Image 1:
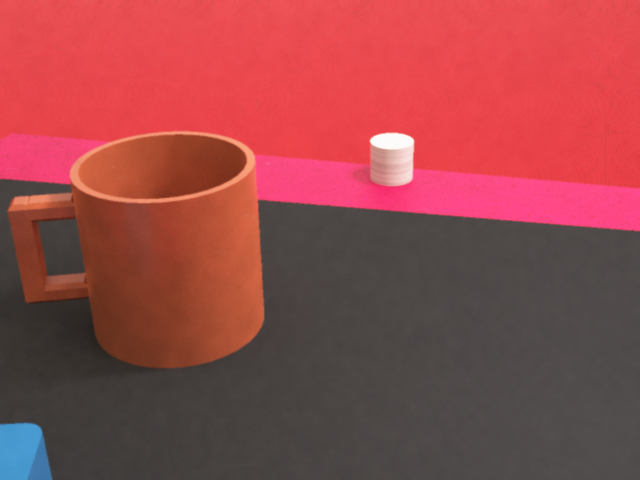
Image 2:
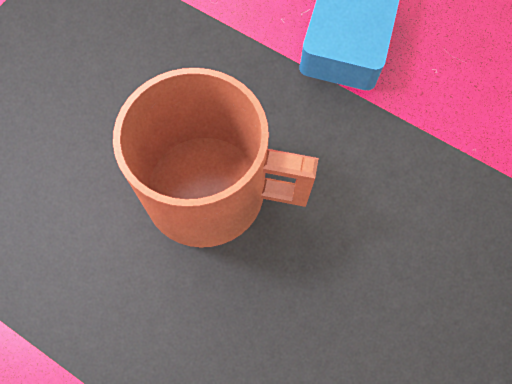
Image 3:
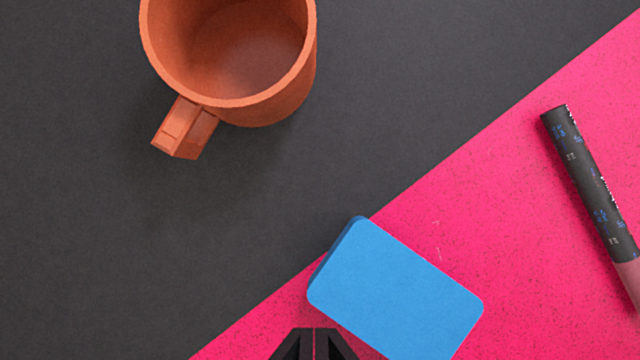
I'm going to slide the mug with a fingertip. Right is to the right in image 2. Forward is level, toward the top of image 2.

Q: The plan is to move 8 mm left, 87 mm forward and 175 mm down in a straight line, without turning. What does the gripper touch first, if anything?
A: The bar of soap
